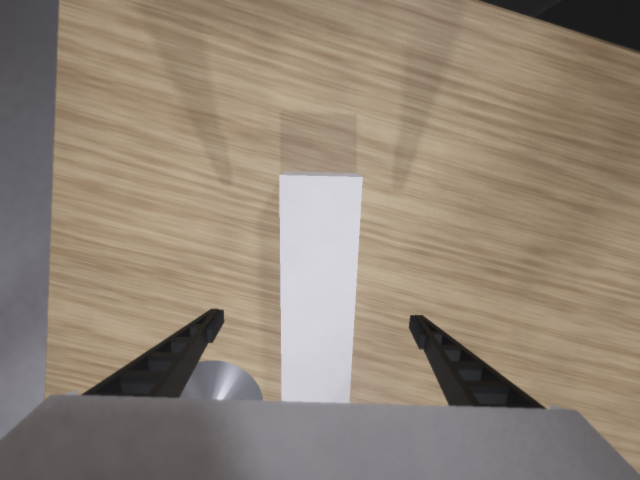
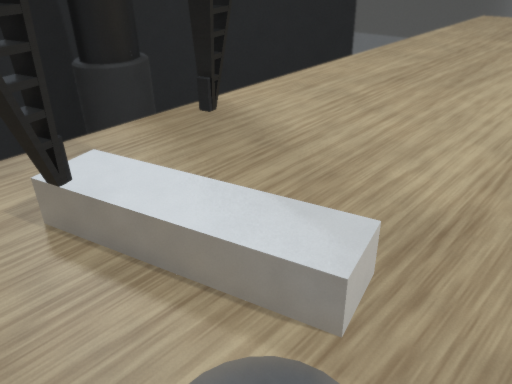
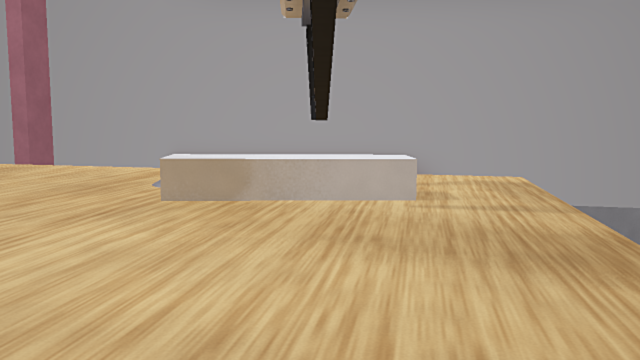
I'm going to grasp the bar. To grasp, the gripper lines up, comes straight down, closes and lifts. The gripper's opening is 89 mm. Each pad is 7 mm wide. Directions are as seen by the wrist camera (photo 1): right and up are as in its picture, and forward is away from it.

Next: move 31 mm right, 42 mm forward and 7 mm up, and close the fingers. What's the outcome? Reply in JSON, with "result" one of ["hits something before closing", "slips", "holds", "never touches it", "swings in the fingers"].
{"result": "hits something before closing"}
